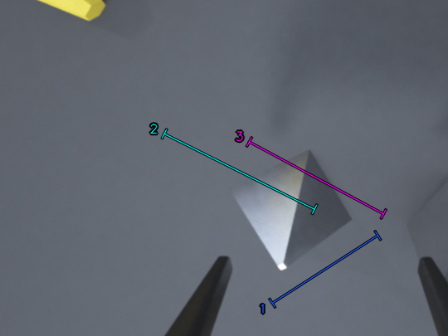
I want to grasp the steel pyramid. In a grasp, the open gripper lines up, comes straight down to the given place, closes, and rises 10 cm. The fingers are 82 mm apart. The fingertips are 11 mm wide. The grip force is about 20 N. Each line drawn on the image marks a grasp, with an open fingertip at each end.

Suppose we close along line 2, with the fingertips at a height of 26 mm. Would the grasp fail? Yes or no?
Yes
